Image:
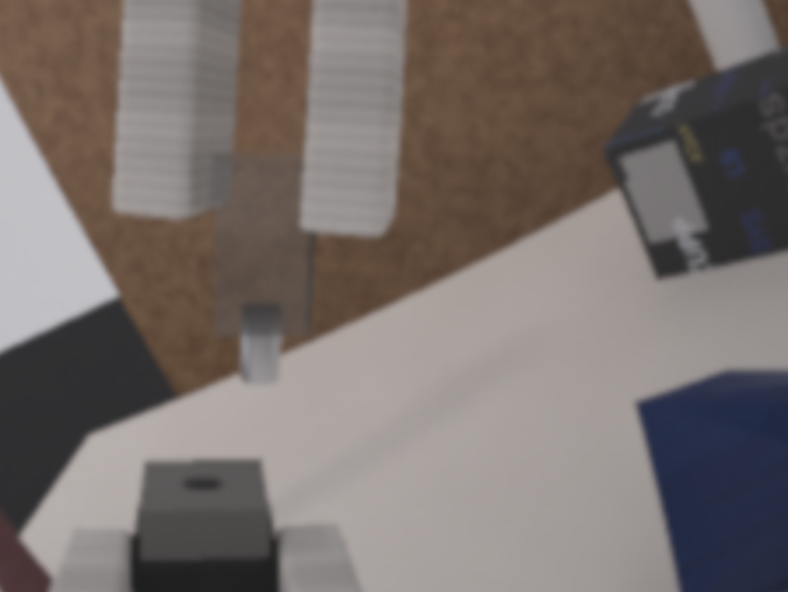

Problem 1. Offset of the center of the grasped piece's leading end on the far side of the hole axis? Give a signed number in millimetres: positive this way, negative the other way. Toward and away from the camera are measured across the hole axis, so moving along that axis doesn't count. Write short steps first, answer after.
Tip at (260, 379), hole at (203, 483)
Gap along the axis ≈ 18.3 mm
Pushed straight in, it lands at (259, 500)
Its miss has a component of 17.5 px towards the camera
Scale that way ≈ 3.27 px/mm
Offset = 17.5 / 3.27 = 5.4 mm
So: -5.4
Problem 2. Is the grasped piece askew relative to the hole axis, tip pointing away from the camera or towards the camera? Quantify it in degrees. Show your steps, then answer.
If it were straight, the grasped piece would be seen about 69° from end-on
It's seen about 66° from end-on
Its rear end leans 69 - 66 = 3° towards the camera, so its tip points away from the camera
So: 3° away
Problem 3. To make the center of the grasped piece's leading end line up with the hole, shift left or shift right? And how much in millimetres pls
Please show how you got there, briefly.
Tip at (260, 379), hole at (203, 483)
Gap along the axis ≈ 18.3 mm
Pushed straight in, it lands at (259, 500)
Its miss has a component of 56.0 px right
Scale that way ≈ 7.1 px/mm
Offset = 56.0 / 7.1 = 7.9 mm
So: 7.9 mm left
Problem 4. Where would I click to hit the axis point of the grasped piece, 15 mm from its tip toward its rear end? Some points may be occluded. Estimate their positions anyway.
(262, 271)
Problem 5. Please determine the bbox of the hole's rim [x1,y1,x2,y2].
[183, 476, 223, 490]
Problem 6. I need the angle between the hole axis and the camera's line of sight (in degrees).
62
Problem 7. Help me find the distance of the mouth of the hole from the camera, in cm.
12.3 cm
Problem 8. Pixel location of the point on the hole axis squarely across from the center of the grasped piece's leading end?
(201, 366)
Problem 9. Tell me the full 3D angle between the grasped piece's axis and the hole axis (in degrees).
4
